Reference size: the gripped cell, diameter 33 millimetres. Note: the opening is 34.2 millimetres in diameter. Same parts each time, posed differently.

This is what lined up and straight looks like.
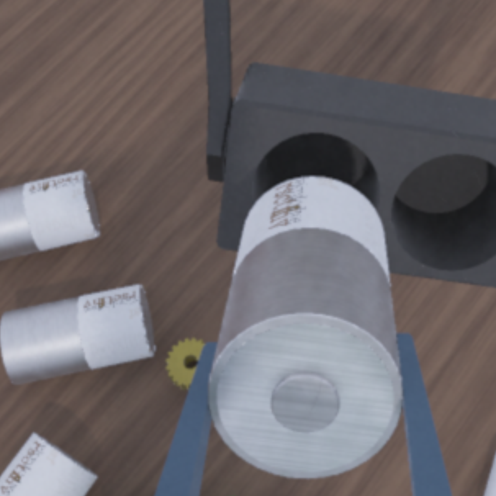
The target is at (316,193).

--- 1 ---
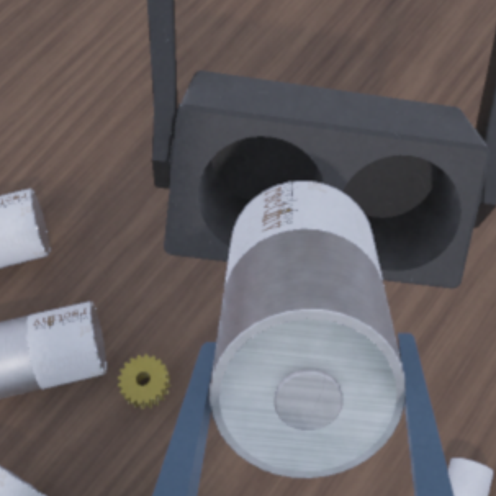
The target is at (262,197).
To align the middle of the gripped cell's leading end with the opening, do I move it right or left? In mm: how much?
10.2 mm left

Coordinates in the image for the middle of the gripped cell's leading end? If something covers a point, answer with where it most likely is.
(302,247)

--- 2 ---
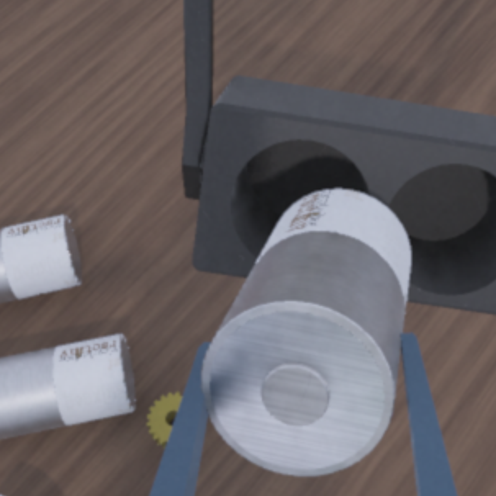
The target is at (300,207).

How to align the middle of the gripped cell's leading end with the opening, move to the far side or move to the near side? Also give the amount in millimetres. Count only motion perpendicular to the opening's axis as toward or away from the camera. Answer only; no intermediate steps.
7.9 mm to the near side

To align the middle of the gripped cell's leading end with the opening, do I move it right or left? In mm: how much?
10.1 mm left

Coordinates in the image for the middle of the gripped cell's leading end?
(340,255)

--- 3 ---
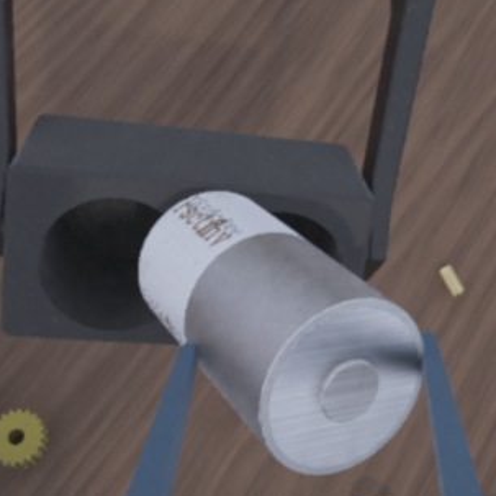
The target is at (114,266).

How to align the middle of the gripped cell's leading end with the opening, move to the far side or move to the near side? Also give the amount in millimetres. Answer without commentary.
5.5 mm to the far side

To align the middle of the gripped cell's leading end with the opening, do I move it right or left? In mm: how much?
21.0 mm left

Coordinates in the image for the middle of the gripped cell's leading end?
(208,260)
